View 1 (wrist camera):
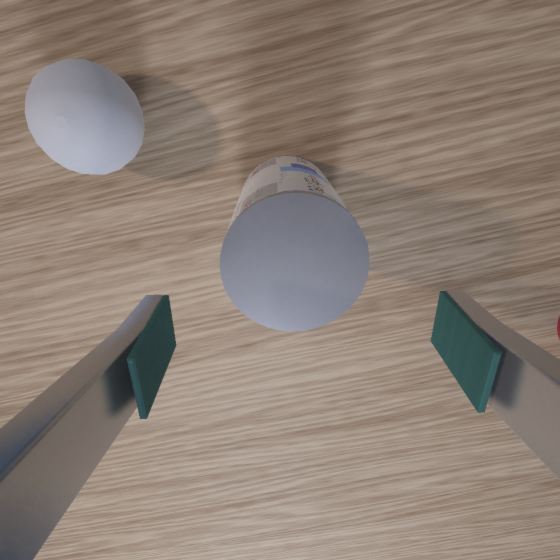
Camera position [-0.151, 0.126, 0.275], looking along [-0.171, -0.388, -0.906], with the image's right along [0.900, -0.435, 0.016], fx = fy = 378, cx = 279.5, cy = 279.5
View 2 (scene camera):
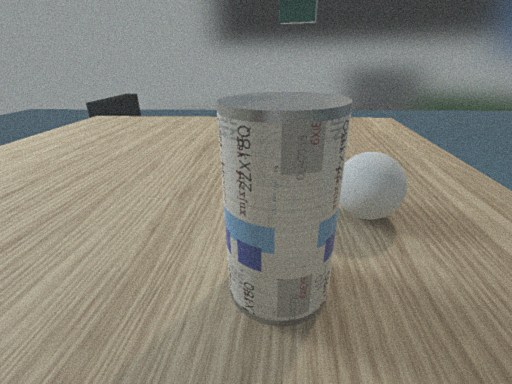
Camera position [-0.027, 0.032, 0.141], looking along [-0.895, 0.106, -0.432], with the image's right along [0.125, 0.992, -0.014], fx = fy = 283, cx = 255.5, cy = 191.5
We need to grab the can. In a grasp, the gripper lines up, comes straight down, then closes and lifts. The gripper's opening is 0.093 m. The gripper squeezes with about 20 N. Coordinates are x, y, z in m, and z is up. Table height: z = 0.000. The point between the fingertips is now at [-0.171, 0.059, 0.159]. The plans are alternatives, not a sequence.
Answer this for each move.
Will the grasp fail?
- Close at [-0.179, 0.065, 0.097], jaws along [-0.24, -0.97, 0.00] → No
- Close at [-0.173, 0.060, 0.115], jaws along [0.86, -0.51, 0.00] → No
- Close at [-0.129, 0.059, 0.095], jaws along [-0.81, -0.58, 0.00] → Yes
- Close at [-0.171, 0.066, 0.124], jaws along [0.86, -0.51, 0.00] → Yes
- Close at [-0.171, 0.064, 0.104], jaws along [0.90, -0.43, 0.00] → No
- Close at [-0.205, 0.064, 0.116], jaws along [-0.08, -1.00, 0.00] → Yes
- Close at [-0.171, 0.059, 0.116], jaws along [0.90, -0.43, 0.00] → No
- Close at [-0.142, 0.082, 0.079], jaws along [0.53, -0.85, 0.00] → Yes
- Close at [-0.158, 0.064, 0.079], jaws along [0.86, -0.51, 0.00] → No
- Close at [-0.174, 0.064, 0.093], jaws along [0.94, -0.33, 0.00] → No
